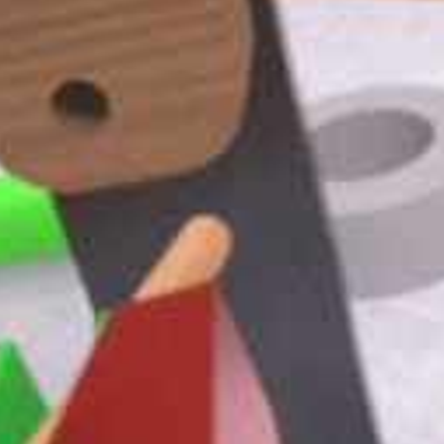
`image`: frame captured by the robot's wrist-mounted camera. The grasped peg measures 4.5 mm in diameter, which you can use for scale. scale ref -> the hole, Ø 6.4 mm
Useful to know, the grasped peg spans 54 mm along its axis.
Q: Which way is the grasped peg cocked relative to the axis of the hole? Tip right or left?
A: Right
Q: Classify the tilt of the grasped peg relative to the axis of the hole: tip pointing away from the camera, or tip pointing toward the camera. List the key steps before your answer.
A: Tip at [206, 240]
10 mm back along its center line: [178, 284]
If it were straight, that would be at [194, 310]
The difference has a component of 18.3 px toward the camera
At about 10.45 px/mm, that's 18.3 / 10.45 = 1.8 mm
Its tail end leans asin(1.8 / 10) = 10° that way, so its tip points away from the camera
Answer: Away
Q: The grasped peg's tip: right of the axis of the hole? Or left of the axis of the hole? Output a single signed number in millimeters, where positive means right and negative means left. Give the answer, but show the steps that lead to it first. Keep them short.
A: Tip at [206, 240], hole at [80, 107]
Gap along the axis ≈ 19.3 mm
Pushed straight in, it lands at [223, 139]
Its miss has a component of 146.9 px right
Scale that way ≈ 9.6 px/mm
Offset = 146.9 / 9.6 = 15.3 mm
Answer: 15.3
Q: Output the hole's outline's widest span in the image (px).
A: 62 px
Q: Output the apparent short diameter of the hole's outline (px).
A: 53 px
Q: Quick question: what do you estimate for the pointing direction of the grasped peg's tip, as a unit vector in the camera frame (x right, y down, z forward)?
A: [0.16, -0.21, 0.97]
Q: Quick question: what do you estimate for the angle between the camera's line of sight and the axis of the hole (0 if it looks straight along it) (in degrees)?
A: 29 degrees
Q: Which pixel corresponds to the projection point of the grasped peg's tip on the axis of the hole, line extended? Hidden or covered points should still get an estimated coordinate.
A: [33, 203]
